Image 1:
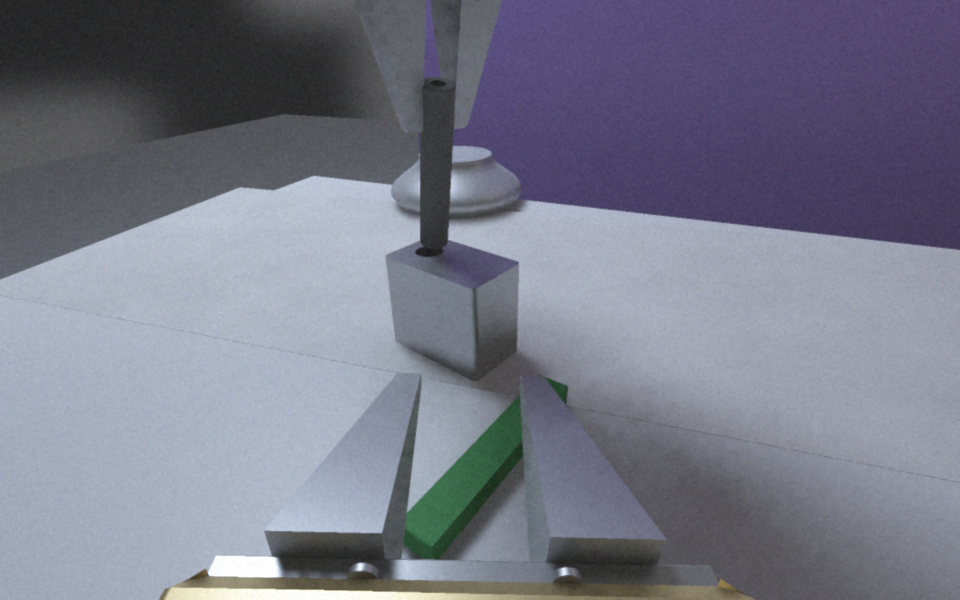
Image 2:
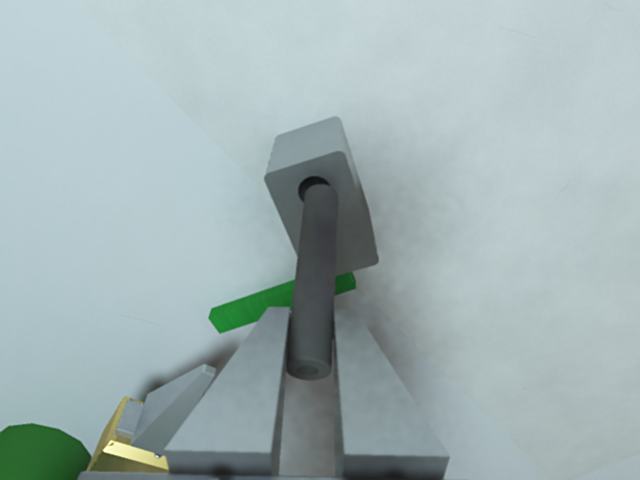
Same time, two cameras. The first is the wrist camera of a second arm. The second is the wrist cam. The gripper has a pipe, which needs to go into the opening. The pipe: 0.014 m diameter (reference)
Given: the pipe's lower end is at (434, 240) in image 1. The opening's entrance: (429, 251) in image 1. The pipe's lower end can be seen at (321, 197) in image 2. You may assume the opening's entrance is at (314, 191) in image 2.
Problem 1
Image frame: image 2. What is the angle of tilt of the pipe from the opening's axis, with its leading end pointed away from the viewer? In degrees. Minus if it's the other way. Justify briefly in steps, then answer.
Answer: Leading end at (321, 197)
50 mm back along its center line: (313, 296)
If it were straight, that would be at (321, 266)
The difference has a component of 34.0 px away from the viewer
At about 2.47 px/mm, that's 34.0 / 2.47 = 13.8 mm
Its tail end leans asin(13.8 / 50) = 16° that way, so its leading end points toward the viewer
Answer: -16
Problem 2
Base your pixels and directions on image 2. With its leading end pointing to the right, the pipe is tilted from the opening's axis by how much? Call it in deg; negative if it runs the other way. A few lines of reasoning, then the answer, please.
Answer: Leading end at (321, 197)
50 mm back along its center line: (313, 296)
If it were straight, that would be at (321, 266)
The difference has a component of 7.4 px to the left
At about 3.06 px/mm, that's 7.4 / 3.06 = 2.4 mm
Its tail end leans asin(2.4 / 50) = 3° that way, so its leading end points to the right
Answer: 3
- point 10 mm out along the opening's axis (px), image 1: (428, 232)
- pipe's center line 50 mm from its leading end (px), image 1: (436, 147)
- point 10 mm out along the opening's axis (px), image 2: (314, 202)
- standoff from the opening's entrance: 5.3 mm
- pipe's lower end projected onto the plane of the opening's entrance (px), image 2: (321, 191)
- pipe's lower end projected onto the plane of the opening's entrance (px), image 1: (434, 250)
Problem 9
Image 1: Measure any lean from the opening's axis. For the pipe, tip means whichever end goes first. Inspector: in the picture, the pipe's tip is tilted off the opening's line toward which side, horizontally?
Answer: Left
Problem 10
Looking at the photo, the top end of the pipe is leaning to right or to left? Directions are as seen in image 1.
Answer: right
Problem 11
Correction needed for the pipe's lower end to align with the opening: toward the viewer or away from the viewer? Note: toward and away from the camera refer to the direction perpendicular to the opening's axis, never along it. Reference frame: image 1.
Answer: toward
